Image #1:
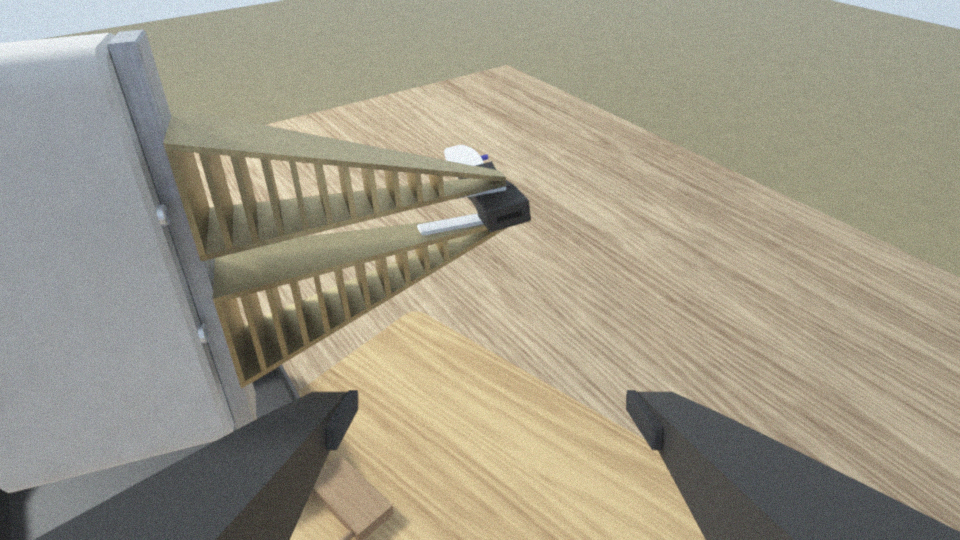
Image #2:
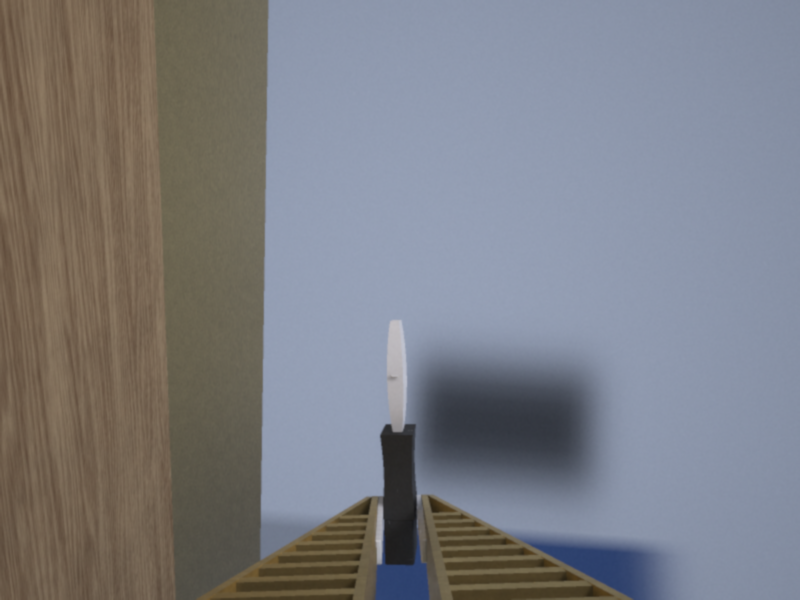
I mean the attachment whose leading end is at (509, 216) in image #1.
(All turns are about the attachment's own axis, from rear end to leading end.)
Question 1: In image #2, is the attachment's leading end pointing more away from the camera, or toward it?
Away

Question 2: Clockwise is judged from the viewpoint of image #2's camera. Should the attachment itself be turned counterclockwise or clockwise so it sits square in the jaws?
Counterclockwise

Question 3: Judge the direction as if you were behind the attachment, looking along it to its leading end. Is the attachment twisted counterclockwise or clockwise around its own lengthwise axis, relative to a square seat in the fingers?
Clockwise

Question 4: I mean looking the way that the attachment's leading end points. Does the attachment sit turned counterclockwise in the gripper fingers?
No

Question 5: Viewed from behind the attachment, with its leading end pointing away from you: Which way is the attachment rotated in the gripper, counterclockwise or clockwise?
Clockwise
